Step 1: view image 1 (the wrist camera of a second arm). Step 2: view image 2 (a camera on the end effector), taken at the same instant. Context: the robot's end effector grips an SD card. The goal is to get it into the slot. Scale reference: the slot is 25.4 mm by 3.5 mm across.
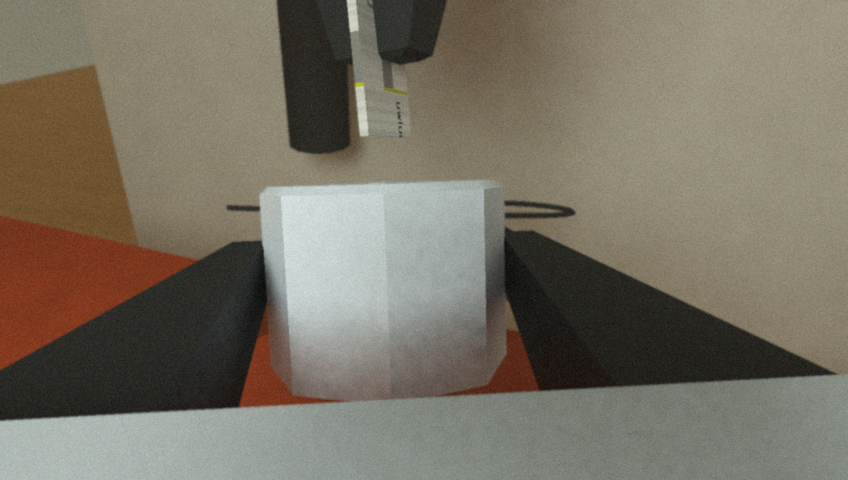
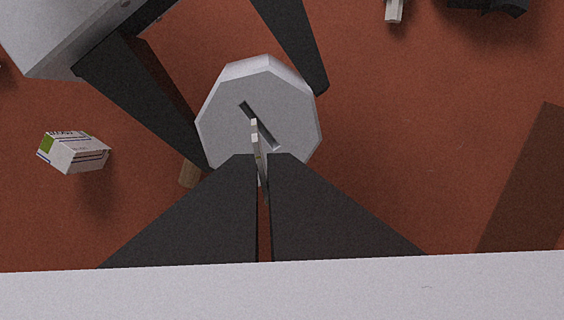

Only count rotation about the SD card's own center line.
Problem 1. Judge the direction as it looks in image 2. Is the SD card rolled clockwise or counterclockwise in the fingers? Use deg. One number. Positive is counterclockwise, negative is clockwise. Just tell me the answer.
+10

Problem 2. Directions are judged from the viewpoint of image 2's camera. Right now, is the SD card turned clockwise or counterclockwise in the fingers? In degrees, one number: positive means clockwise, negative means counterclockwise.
-10
